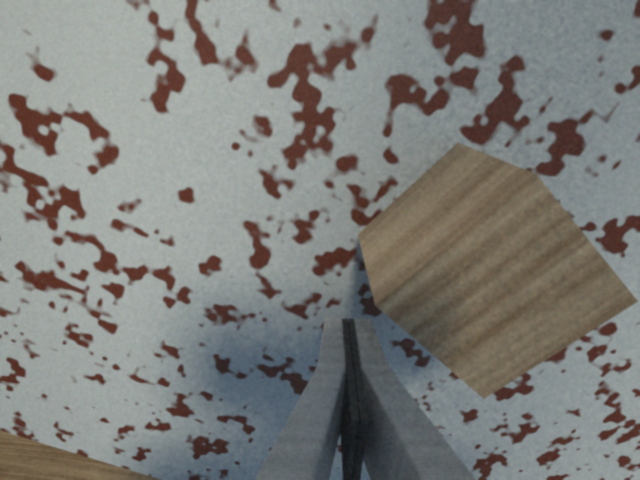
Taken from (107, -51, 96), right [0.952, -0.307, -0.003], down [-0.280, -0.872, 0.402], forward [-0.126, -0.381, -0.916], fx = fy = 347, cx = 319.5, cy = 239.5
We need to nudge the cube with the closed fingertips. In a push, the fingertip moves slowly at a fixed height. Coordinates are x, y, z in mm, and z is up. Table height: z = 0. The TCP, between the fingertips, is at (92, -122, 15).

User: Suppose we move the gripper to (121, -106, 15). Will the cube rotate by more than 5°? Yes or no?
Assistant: No

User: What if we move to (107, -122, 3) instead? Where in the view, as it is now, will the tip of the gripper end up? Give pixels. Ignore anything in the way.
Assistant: (387, 313)

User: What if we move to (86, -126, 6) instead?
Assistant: (331, 344)
